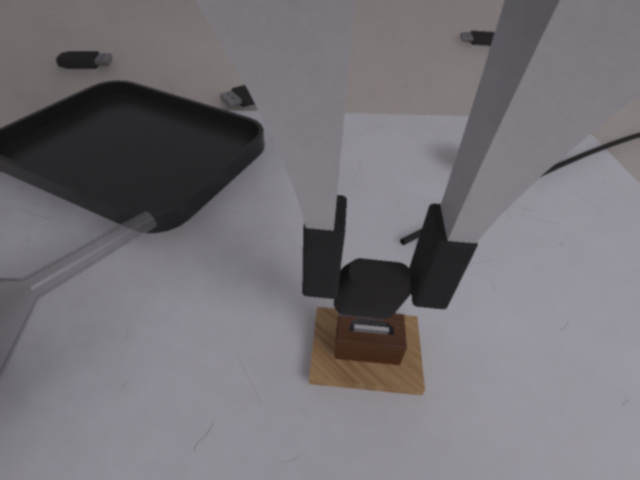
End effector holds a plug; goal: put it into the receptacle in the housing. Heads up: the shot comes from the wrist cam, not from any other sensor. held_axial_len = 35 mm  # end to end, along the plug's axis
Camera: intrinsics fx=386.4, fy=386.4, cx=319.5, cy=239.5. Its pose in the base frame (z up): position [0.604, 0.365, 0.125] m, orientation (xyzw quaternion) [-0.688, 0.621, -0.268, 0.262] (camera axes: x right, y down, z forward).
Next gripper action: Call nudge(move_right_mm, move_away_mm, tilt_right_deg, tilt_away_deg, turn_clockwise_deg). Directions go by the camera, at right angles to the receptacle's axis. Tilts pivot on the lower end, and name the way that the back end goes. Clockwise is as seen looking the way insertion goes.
nudge(4.6, -0.1, -5, 19, 0)
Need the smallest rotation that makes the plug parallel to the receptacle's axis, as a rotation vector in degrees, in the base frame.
[-1, 19, 0]
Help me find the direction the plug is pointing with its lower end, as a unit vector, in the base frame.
[0.33, 0.02, -0.94]
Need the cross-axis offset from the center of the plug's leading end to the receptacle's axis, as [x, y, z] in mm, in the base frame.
[-1.0, -4.5, 0.0]
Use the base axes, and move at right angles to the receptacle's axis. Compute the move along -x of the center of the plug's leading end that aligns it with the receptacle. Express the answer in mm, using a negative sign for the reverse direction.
1.0
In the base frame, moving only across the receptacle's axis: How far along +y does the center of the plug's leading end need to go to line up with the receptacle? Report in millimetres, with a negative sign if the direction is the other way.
-4.5
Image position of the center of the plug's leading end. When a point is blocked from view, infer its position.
(360, 311)
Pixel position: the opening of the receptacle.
(371, 326)
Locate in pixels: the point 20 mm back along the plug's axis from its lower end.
(370, 292)
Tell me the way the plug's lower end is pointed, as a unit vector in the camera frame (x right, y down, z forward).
[-0.03, 0.42, 0.91]
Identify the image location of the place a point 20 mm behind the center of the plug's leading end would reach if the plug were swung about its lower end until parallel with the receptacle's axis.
(368, 270)
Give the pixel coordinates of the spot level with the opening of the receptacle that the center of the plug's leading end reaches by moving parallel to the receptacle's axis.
(358, 322)
